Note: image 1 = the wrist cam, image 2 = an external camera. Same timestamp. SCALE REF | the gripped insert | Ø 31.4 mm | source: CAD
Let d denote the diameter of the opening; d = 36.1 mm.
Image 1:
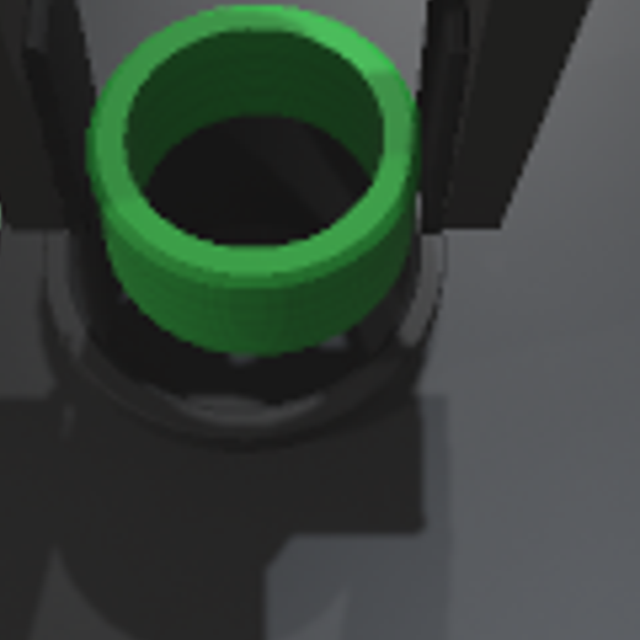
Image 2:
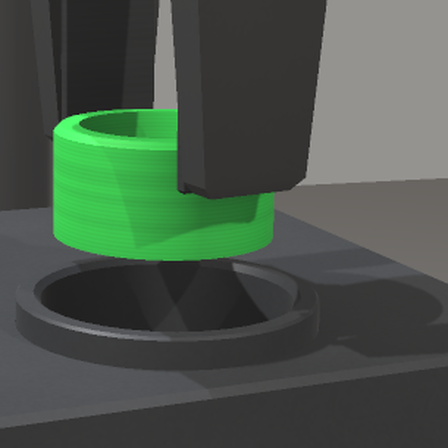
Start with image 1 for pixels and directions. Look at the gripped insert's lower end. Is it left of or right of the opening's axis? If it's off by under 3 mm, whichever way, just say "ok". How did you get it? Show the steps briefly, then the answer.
Leading end at (258, 214), opening at (243, 248)
Gap along the axis ≈ 8.0 mm
Pushed straight in, it lands at (260, 251)
Its miss has a component of 16.6 px right
Scale that way ≈ 9.42 px/mm
Offset = 16.6 / 9.42 = 1.8 mm
Answer: ok
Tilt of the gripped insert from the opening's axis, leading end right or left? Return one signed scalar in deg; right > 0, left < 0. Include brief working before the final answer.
Leading end at (258, 214)
10 mm back along its center line: (255, 164)
If it were straight, that would be at (255, 164)
The difference has a component of 0.0 px left
At about 10.44 px/mm, that's 0.0 / 10.44 = 0.0 mm
Its rear end leans asin(0.0 / 10) = 0° that way
Answer: 0
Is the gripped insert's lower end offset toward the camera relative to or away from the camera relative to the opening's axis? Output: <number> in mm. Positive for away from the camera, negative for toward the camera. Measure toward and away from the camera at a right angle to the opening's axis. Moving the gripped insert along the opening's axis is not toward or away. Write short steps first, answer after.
Image 1: leading end at (258, 214), opening at (243, 248)
Image 2: leading end at (162, 232), opening at (166, 290)
Let g be the gap along the axis, d the offset away from image 1's camera, and s the offset to the right in image 1
s ≈ 1.8 mm
In image 1 it looks 3.3 mm out along the axis: 0.47 g + 0.88 d - 0.01 s = 3.3
In image 2 it looks 8.2 mm out along the axis: 0.96 g - 0.16 d + 0.23 s = 8.2
Solving: g = 8.0 mm, d = -0.5 mm
Answer: -0.5
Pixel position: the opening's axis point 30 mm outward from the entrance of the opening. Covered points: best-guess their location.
(232, 92)
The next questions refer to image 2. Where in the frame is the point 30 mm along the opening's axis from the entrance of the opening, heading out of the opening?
(168, 81)
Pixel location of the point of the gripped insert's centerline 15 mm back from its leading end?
(164, 128)
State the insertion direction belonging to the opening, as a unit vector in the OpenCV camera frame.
[0.00, 0.99, 0.13]
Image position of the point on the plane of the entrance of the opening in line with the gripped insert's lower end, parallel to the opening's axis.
(162, 287)
